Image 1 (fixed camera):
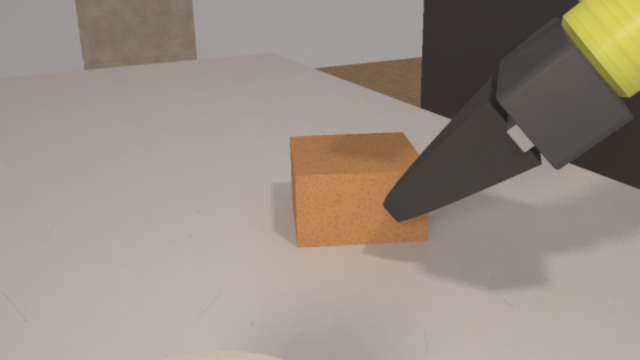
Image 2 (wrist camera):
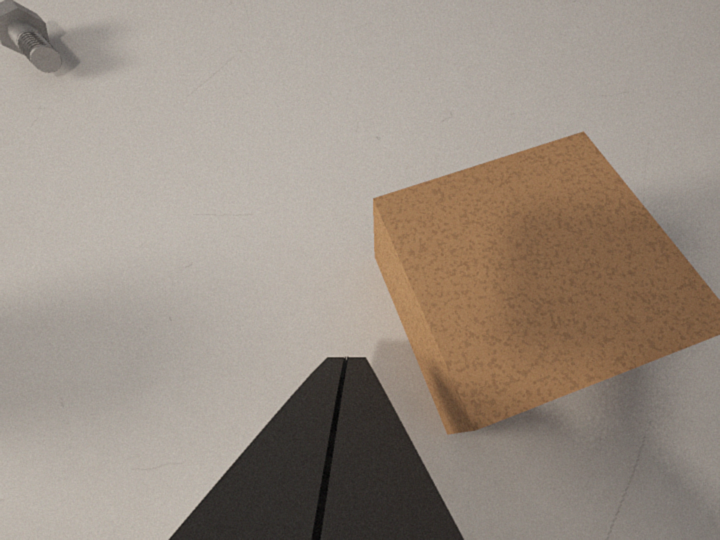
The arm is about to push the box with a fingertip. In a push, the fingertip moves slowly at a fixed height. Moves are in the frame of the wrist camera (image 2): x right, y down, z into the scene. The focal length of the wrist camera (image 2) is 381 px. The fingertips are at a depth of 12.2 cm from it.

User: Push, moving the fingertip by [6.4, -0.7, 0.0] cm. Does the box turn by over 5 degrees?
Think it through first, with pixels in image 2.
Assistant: The push goes from [347, 372] to [547, 351].
In image 2, it goes mostly right.
The center of mass is at [515, 283]. Projected to the push's height, it's at [524, 272].
The push's line passes below the center of mass.
Pushing right, below the center of mass, turns it counterclockwise.
Answer: Yes

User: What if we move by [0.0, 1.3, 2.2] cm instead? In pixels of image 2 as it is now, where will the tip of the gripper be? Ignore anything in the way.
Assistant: [349, 391]

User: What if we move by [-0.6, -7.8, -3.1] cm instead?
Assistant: [319, 83]

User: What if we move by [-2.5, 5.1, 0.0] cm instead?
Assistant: [270, 531]

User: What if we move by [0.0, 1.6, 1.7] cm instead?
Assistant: [349, 402]

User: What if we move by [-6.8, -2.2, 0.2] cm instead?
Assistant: [139, 303]

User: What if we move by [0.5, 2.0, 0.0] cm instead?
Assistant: [364, 435]

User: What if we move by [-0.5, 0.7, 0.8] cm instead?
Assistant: [333, 386]
